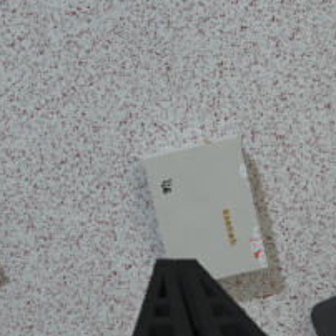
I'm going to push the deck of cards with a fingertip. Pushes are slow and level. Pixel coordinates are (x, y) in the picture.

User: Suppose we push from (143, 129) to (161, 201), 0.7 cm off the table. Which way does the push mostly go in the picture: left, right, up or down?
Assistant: down

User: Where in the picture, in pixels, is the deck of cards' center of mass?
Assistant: (203, 210)

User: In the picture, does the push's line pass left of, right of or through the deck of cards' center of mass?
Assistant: Left of it

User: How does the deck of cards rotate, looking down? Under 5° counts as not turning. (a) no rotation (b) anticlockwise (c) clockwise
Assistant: b
